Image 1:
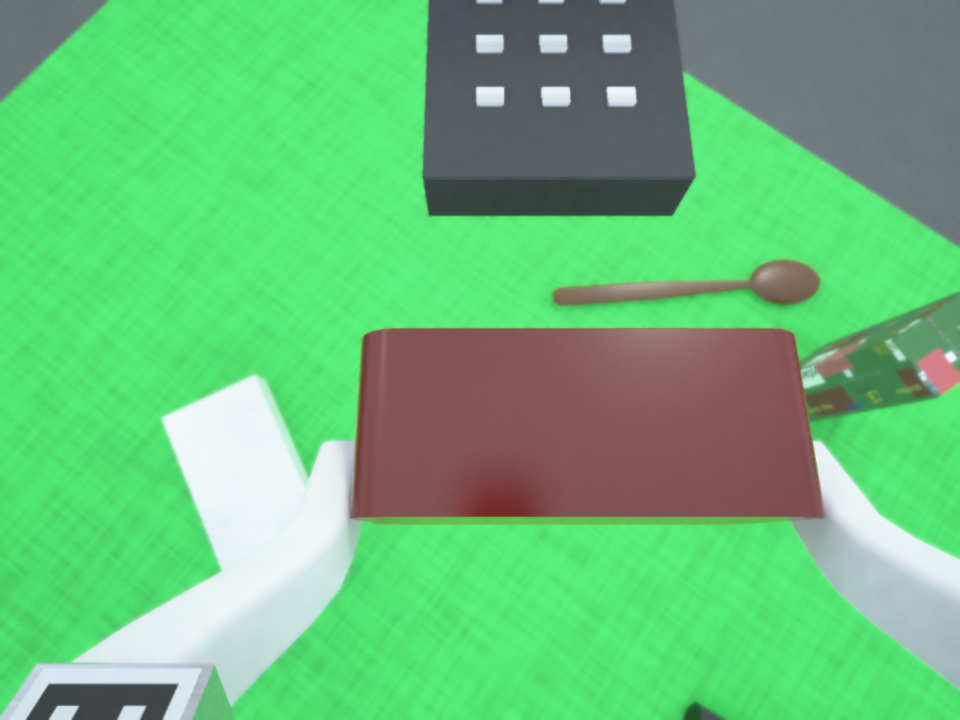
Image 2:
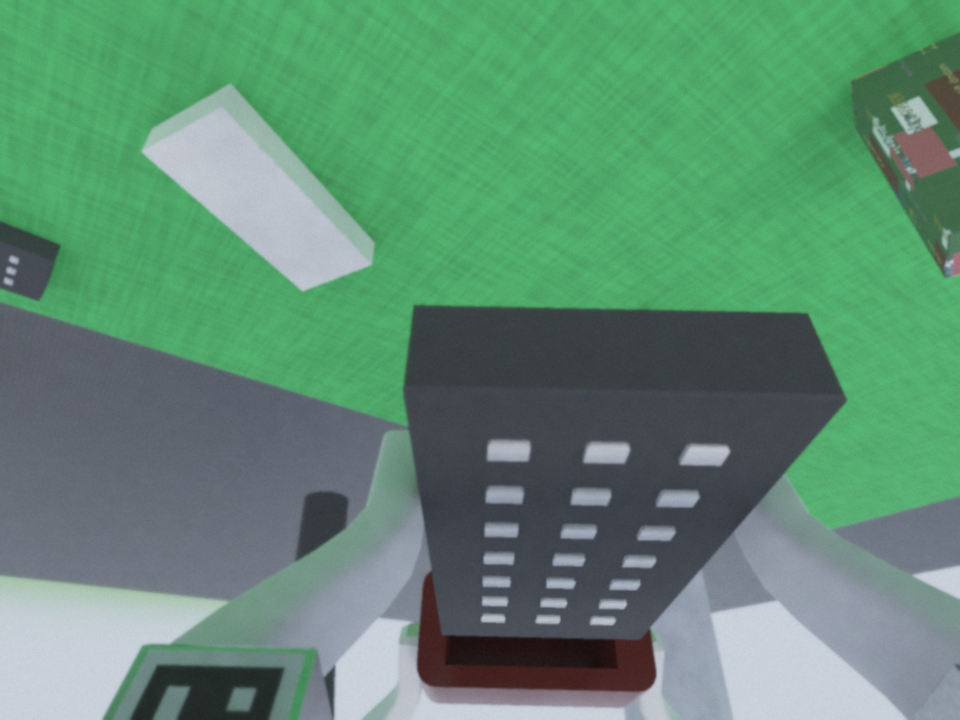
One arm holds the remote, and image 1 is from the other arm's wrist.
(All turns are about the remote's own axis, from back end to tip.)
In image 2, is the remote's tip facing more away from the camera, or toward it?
Away
